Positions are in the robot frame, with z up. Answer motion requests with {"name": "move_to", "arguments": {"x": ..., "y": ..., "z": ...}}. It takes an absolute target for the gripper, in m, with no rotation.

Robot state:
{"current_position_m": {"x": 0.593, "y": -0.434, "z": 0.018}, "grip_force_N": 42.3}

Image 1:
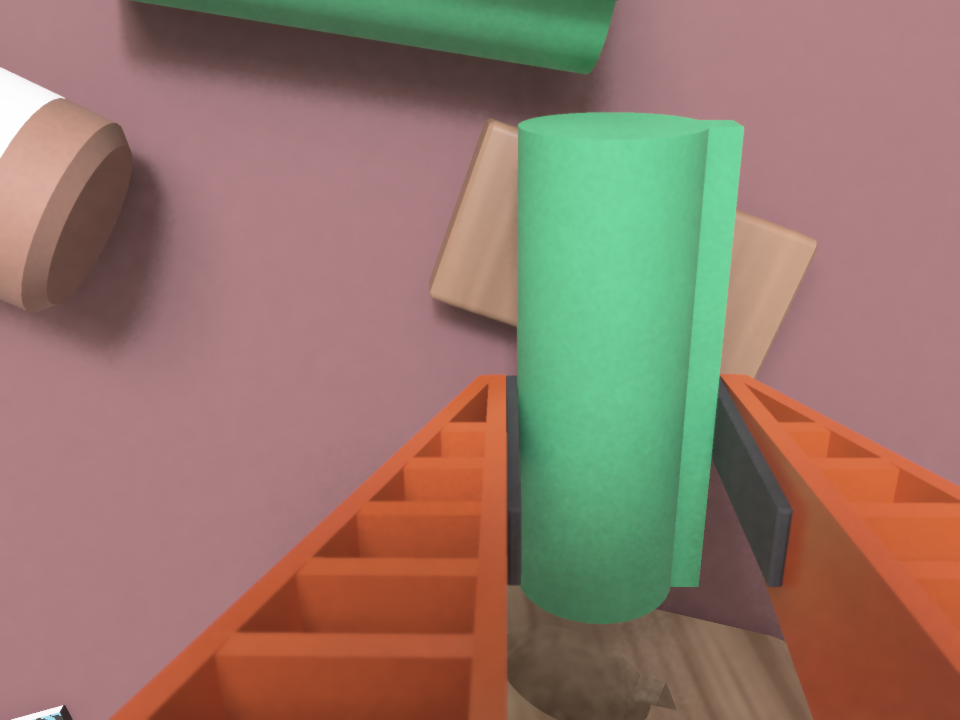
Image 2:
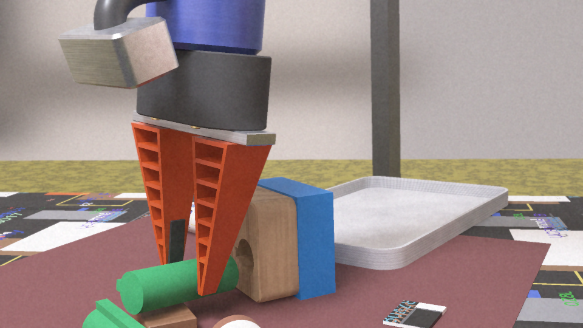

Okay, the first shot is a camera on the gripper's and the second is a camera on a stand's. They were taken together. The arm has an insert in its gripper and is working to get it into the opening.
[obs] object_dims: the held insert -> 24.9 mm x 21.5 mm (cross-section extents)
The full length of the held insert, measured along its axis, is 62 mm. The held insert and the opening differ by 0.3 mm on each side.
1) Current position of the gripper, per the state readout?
{"x": 0.593, "y": -0.434, "z": 0.018}
